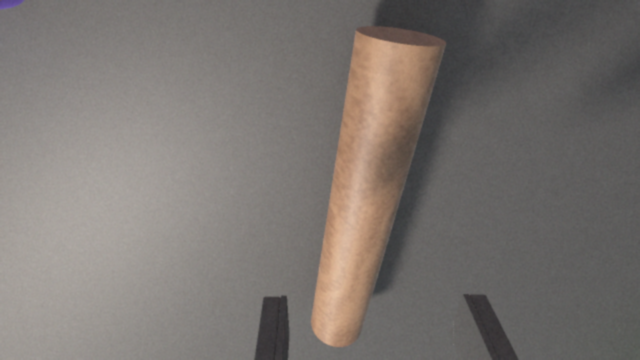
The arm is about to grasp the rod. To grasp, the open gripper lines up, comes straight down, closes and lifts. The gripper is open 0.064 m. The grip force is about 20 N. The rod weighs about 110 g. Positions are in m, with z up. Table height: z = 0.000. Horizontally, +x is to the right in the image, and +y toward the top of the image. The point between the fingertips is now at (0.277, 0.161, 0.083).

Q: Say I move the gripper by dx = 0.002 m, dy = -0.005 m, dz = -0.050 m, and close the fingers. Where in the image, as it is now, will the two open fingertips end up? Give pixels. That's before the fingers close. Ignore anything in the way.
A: (299, 236) and (424, 235)

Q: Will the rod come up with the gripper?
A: No.

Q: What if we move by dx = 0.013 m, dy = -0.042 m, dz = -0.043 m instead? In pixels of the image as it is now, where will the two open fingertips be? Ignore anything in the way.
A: (320, 293) and (435, 292)

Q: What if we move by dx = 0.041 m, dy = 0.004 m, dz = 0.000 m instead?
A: (396, 306) and (564, 305)

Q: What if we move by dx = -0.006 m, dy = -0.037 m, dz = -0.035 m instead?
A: (285, 300) and (406, 299)

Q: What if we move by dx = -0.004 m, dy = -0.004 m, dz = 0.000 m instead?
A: (278, 321) and (442, 319)

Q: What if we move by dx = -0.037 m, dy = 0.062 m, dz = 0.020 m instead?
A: (109, 227) and (383, 226)

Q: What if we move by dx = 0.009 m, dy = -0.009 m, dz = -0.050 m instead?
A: (312, 241) and (435, 241)

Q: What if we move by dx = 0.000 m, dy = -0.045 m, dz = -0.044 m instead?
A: (297, 295) and (410, 294)

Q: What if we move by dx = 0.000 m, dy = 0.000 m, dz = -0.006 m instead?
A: (289, 302) and (450, 301)
